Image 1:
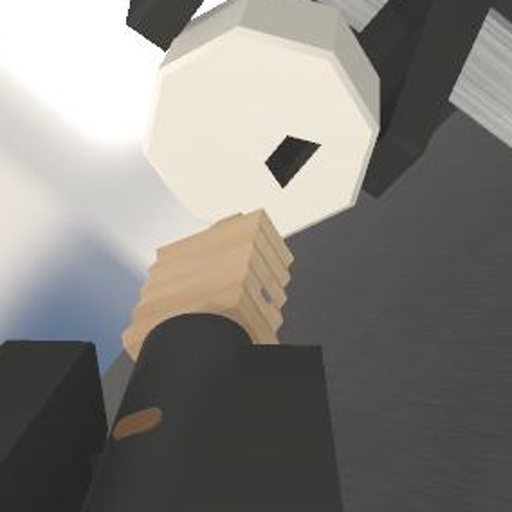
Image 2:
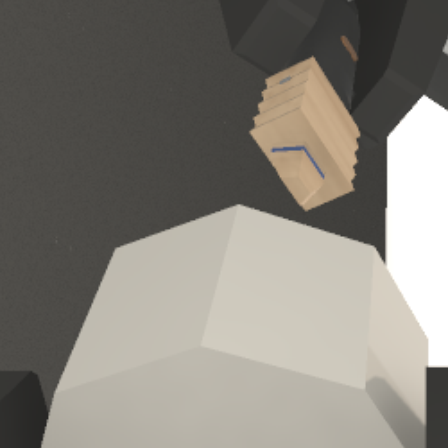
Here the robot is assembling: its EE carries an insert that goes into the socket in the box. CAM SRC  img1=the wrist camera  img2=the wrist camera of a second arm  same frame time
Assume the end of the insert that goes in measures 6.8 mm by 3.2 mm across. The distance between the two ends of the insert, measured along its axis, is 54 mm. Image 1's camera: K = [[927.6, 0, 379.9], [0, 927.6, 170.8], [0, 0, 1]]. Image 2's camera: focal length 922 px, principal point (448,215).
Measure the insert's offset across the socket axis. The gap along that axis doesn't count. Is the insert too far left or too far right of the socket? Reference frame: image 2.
right
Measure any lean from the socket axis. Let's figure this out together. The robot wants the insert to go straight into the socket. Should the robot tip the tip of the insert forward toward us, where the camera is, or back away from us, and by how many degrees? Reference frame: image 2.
Back away from us, 2 degrees.
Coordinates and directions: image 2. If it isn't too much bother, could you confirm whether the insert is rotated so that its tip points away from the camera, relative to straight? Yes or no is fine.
No
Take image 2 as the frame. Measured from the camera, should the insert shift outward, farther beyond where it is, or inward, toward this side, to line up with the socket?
Outward
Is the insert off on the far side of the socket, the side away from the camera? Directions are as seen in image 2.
No
